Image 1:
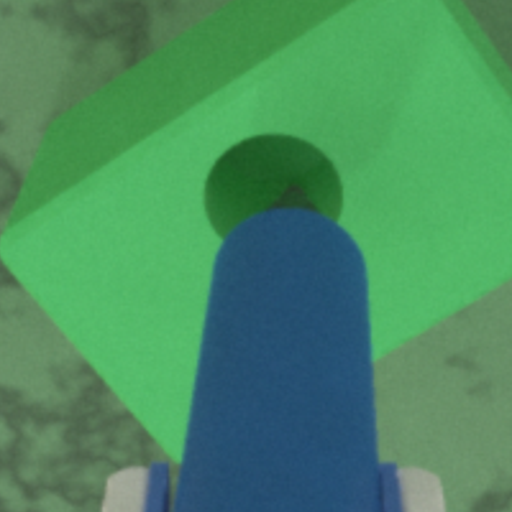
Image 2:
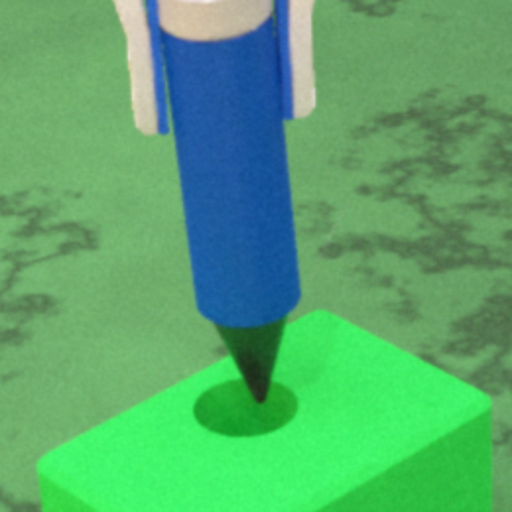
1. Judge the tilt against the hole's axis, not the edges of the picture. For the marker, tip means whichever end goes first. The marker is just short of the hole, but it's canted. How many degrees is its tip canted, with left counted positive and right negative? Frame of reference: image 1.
-2°

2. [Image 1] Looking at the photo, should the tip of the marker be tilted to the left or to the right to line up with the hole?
To the left.

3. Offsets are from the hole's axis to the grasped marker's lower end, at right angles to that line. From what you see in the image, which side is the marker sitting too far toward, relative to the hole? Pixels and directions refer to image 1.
The right

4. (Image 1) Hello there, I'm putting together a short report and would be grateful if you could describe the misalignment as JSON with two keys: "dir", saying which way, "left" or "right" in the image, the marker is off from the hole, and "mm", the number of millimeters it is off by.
{"dir": "right", "mm": 2.9}

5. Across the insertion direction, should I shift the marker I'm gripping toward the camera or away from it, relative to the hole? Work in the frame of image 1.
I should shift it away from the camera.

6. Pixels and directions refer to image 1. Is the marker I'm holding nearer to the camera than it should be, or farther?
It's nearer than it should be.
